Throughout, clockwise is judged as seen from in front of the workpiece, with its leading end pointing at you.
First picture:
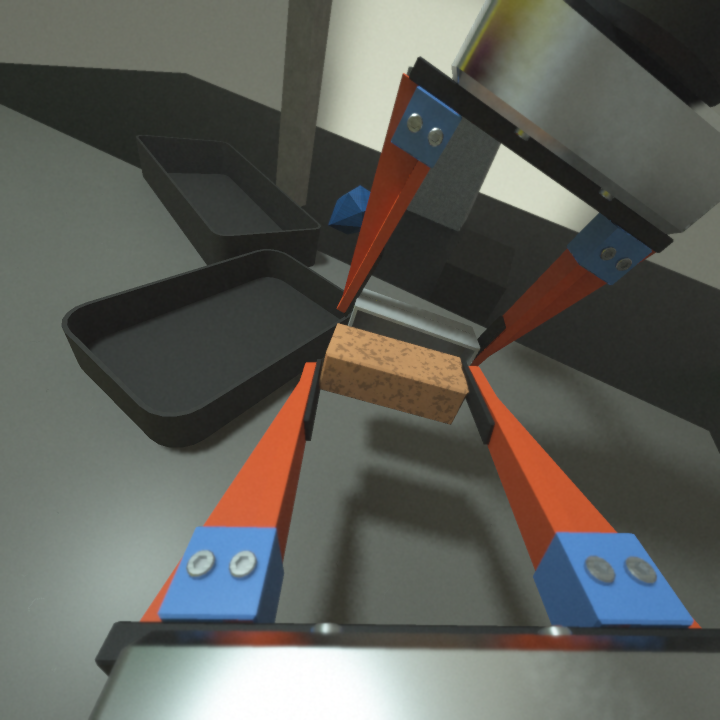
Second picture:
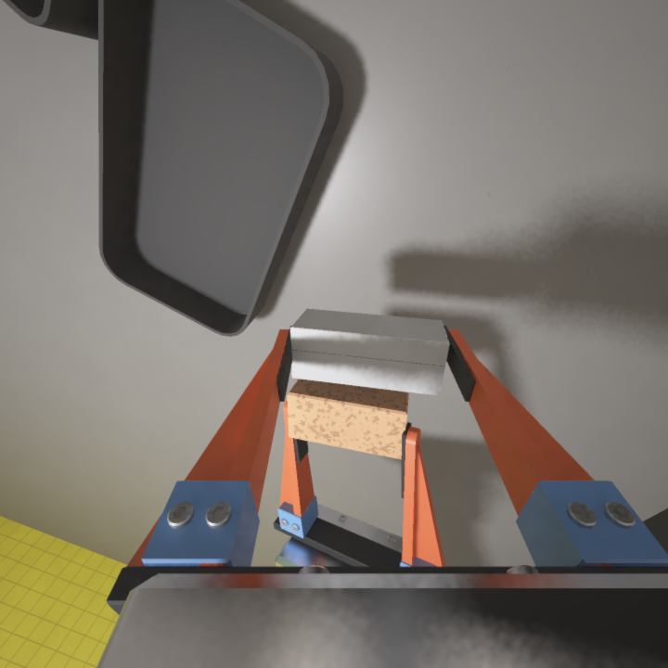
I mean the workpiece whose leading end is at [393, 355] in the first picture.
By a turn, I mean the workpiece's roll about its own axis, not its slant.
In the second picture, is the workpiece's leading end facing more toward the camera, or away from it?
toward
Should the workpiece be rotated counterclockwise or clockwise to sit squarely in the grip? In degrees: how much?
clockwise, 13.2°
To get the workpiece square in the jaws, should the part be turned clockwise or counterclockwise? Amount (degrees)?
clockwise, 13.2°
